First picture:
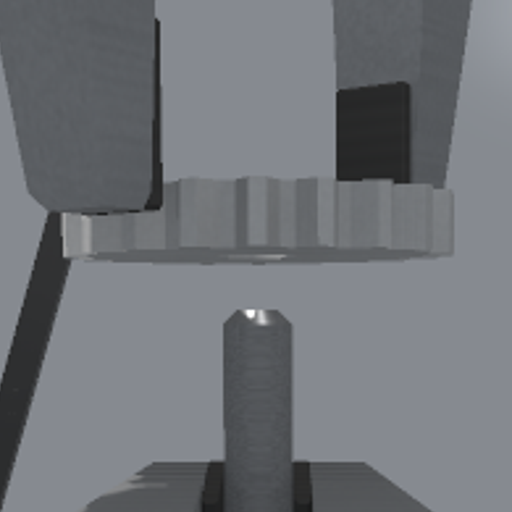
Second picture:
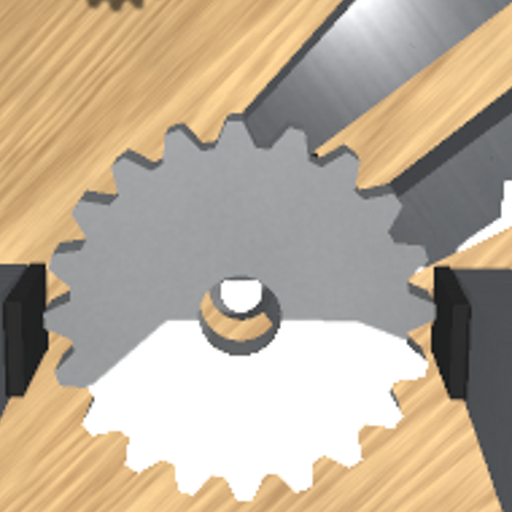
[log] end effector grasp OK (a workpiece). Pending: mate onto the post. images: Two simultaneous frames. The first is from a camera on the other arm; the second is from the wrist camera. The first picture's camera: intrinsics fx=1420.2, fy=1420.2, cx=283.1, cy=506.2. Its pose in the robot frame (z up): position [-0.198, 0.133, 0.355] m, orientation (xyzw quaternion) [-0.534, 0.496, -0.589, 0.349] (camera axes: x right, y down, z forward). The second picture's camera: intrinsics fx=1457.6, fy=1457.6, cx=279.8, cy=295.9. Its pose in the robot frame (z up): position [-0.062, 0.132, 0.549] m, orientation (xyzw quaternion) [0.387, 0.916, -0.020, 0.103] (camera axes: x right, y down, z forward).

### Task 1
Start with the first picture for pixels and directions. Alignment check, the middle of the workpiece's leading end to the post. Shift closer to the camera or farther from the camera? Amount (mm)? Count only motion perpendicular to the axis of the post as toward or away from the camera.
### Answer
0.2 mm farther
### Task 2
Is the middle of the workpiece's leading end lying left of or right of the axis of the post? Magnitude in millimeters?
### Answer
0.3 mm right
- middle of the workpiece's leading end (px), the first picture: (258, 256)
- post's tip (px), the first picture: (257, 310)
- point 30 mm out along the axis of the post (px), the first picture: (254, 55)
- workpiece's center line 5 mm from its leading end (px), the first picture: (258, 214)
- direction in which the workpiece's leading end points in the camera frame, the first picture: [0.01, 0.99, 0.13]
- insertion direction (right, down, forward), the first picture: [0.01, 0.99, 0.12]
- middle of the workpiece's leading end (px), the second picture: (240, 302)
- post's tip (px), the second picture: (241, 292)
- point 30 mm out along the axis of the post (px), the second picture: (237, 358)
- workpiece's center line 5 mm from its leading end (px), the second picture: (240, 312)
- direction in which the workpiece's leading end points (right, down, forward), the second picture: [-0.02, -0.24, 0.97]
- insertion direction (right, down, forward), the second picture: [-0.01, -0.25, 0.97]
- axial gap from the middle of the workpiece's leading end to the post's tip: 6.4 mm
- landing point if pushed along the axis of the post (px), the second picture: (241, 289)
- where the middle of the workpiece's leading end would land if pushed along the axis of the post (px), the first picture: (259, 310)
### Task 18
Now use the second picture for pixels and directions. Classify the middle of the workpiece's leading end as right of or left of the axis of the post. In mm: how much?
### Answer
0.0 mm
